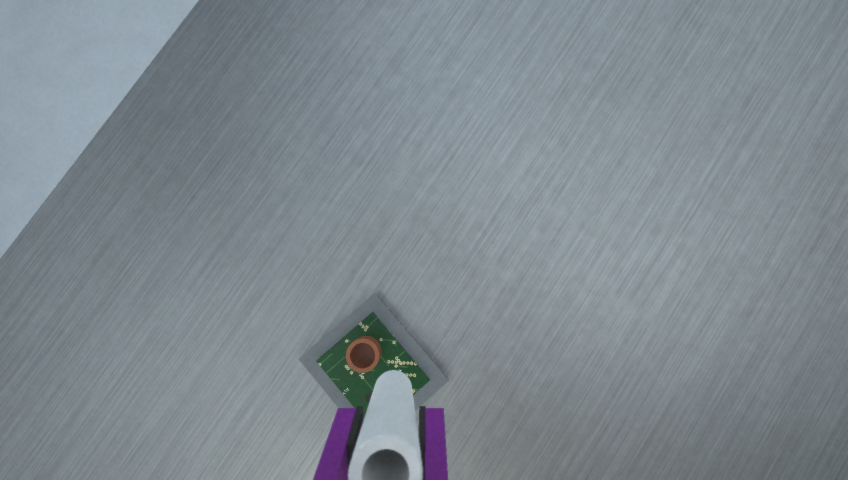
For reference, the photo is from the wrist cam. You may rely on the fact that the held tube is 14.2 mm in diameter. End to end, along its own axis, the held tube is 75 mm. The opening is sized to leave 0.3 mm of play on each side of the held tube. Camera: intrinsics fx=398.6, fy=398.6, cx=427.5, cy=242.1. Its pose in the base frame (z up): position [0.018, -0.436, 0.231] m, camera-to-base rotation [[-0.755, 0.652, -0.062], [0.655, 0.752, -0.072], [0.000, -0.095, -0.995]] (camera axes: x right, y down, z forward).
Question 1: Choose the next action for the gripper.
Tilt the held tube's rear end 4° to the left and 3° toward the bottom of the picture, pivoting on its tip. Shift the held tube 25.8 mm to the left and 3.5 mm toward the bottom of the picture. Then push it straight in.
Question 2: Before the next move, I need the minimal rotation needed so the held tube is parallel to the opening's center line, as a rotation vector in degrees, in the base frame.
[0, 5, 0]
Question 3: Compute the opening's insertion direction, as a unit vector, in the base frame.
[0.00, 0.00, -1.00]
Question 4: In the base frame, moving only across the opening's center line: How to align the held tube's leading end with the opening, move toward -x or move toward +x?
+x
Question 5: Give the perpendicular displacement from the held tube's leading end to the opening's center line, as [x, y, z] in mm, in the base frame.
[21.8, -14.3, 0.0]
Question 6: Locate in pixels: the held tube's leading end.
(393, 389)
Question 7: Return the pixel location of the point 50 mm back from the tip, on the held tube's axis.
(389, 432)
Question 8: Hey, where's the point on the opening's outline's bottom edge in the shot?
(362, 368)
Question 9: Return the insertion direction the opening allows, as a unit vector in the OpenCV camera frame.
[0.00, 0.10, 1.00]
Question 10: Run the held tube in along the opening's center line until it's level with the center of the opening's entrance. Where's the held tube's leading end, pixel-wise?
(406, 349)
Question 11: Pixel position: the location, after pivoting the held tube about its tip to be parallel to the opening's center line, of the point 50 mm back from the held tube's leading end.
(376, 443)
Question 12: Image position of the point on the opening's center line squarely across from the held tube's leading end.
(324, 399)
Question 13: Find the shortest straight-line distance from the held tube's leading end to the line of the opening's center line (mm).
26.0 mm
